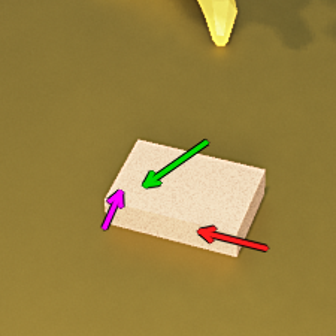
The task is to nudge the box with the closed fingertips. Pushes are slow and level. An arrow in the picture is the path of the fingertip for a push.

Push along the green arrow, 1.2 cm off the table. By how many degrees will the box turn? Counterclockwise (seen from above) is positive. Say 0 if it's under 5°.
35
